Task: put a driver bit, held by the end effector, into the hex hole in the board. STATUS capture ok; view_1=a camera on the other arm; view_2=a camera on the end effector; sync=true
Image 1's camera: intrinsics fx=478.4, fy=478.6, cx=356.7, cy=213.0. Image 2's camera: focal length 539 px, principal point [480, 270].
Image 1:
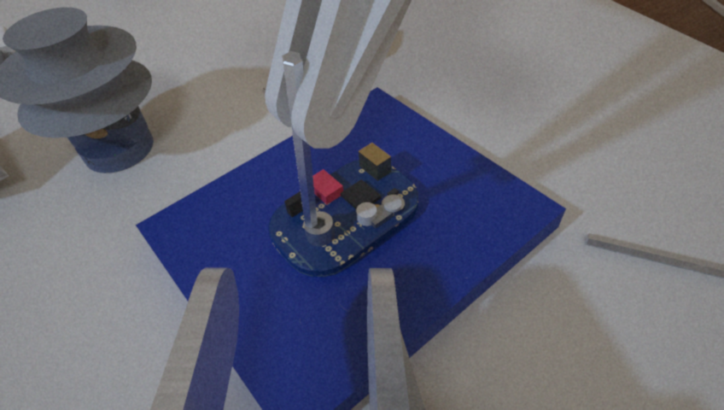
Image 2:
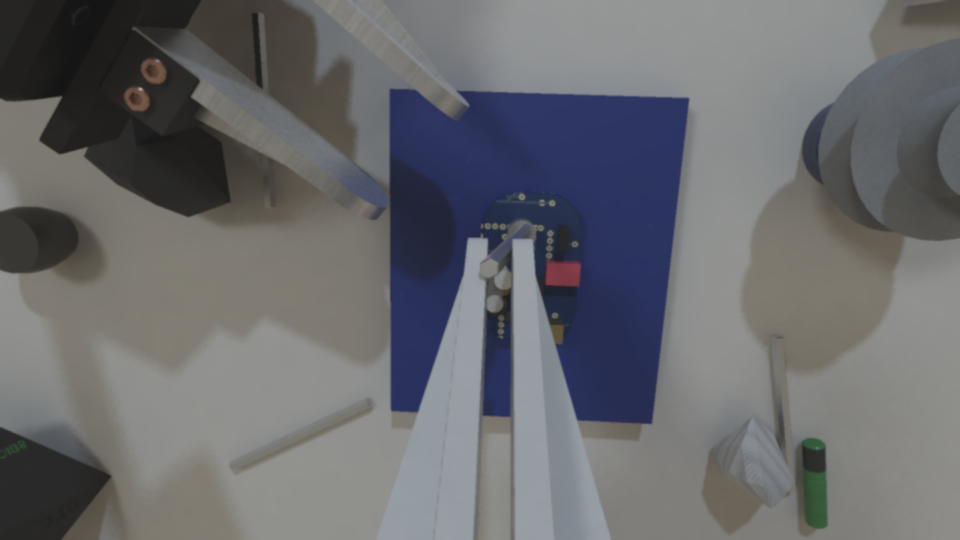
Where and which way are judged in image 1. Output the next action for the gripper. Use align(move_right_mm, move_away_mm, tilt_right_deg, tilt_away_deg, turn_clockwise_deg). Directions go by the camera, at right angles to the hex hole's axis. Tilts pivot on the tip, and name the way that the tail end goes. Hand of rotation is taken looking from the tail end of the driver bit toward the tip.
align(2.2, -0.3, -3, 9, 1)
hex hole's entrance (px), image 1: [318, 222]
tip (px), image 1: [310, 222]
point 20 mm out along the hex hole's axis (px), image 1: [309, 179]
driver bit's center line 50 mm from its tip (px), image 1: [298, 110]
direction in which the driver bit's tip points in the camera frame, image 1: [-0.02, 0.53, 0.85]
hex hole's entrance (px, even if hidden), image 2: [521, 234]
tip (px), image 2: [526, 229]
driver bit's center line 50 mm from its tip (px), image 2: [500, 256]
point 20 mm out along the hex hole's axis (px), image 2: [524, 246]
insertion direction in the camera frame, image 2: [0.04, -0.22, 0.97]
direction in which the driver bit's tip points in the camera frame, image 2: [0.20, -0.20, 0.96]
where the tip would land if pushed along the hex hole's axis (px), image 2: [526, 229]
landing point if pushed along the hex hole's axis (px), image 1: [311, 223]
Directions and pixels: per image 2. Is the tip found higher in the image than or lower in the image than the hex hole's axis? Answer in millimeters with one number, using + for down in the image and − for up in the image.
-1.8
